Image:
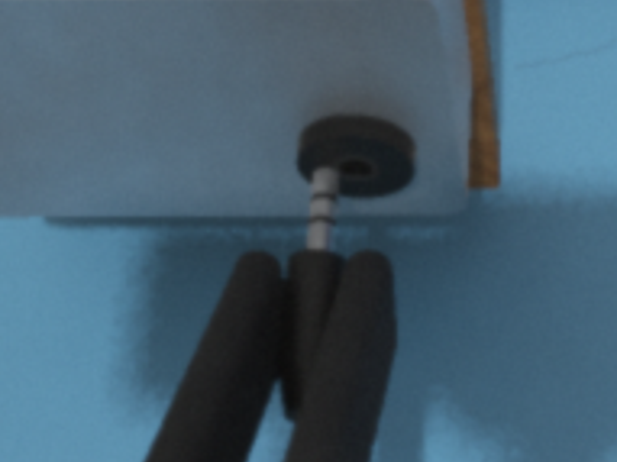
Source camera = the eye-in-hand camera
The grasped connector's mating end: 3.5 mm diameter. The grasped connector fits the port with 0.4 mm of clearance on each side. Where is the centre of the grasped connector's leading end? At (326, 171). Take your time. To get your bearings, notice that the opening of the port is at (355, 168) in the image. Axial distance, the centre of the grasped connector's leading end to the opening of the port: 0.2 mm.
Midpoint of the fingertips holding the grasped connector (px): (317, 304)
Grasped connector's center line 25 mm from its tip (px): (311, 340)
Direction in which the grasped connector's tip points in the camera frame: [0.00, -0.89, 0.46]
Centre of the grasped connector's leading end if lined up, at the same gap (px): (355, 169)
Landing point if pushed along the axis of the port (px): (327, 170)
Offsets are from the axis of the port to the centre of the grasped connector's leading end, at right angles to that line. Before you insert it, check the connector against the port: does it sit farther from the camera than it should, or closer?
Farther
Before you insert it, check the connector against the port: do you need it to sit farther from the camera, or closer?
Closer
